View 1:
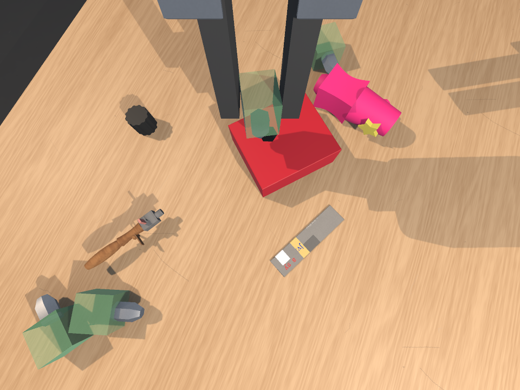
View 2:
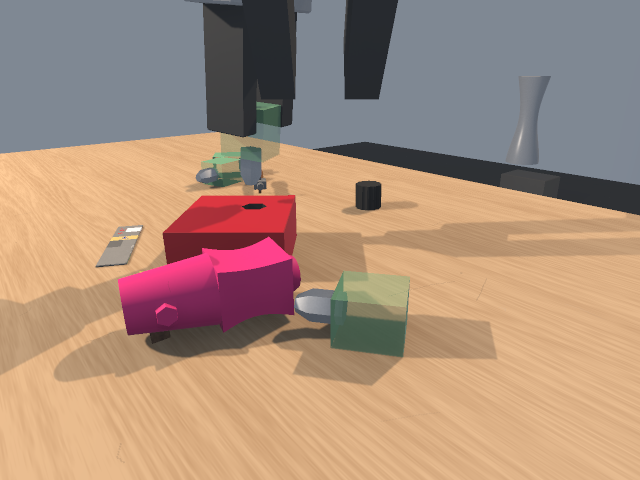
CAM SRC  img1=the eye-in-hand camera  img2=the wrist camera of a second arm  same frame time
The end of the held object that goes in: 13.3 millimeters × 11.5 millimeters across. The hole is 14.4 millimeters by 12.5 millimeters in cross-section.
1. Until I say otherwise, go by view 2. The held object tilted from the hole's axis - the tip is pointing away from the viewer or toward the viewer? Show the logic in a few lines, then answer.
If it were straight, the held object would be seen about 77° from end-on
It's seen about 71° from end-on
Its rear end leans 77 - 71 = 6° toward the viewer, so its tip points away from the viewer
Final answer: Away

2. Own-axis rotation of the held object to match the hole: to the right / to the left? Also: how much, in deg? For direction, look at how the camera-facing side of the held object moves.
19° right

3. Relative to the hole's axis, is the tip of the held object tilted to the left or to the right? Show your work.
Tip at [250, 183]
20 mm back along its center line: [250, 149]
If it were straight, that would be at [248, 148]
The difference has a component of 2.5 px to the right
At about 1.81 px/mm, that's 2.5 / 1.81 = 1.4 mm
Its rear end leans asin(1.4 / 20) = 4° that way, so its tip points to the left
Final answer: Left

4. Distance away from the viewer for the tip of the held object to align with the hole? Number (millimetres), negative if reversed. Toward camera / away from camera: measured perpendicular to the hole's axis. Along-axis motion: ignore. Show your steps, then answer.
View 2: tip at [250, 183], hole at [254, 206]
View 1: tip at [259, 134], hole at [268, 133]
Let g be the gap along the axis, d the offset away from view 2's camera, and s the offset to the right in view 2
s ≈ -1.2 mm
In view 2 it looks 13.3 mm out along the axis: 0.96 g + 0.28 d = 13.3
In view 1 it looks -5.9 mm across the axis (right is positive): -0.78 d - 0.62 s = -5.9
Solving: g = 11.4 mm, d = 8.5 mm
Final answer: -8.5

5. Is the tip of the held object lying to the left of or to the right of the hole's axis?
Left
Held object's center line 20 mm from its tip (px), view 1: [259, 116]
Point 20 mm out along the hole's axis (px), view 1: [268, 120]
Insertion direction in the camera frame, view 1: [0.03, 0.22, 0.97]
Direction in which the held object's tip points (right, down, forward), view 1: [0.00, 0.33, 0.94]
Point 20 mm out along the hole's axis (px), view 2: [252, 171]
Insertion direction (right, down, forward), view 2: [0.01, 0.93, 0.36]
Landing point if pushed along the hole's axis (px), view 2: [252, 202]
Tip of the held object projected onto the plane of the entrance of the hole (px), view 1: [260, 141]

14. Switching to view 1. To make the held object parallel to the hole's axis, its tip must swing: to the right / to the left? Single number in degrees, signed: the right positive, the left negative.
2

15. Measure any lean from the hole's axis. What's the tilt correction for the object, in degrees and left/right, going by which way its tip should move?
2° right

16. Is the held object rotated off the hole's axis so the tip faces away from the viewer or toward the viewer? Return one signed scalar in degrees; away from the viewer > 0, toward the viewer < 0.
-6

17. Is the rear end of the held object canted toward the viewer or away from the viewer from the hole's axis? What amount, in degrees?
6° away
